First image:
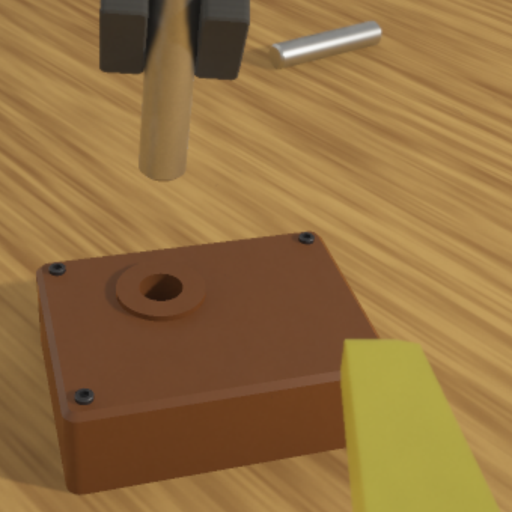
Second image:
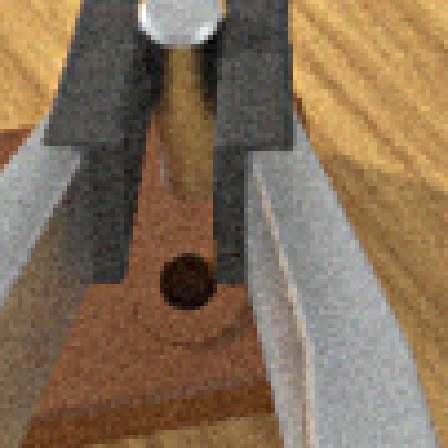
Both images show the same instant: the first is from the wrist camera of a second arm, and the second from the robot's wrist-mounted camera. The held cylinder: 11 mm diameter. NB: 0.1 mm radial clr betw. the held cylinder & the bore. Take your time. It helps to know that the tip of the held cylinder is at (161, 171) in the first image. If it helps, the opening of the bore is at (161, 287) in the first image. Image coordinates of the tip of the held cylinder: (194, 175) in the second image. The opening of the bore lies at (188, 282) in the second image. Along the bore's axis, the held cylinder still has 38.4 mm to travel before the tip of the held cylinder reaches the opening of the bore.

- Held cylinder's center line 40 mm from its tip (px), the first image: (173, 9)
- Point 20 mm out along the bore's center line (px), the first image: (161, 223)
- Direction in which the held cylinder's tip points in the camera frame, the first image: [-0.10, 0.83, 0.55]
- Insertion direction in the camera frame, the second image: [-0.06, 0.58, 0.81]
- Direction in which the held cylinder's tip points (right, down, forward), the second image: [-0.01, 0.58, 0.81]
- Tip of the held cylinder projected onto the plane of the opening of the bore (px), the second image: (190, 255)
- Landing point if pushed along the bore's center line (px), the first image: (160, 300)
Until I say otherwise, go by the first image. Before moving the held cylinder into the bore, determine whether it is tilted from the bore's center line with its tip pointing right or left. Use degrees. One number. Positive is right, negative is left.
-3
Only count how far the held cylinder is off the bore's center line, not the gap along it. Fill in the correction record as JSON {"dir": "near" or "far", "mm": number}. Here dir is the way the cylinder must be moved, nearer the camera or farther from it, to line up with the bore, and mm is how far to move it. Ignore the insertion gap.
{"dir": "far", "mm": 5.3}
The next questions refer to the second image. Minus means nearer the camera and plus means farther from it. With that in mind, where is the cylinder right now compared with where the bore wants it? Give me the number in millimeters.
+5.3 mm
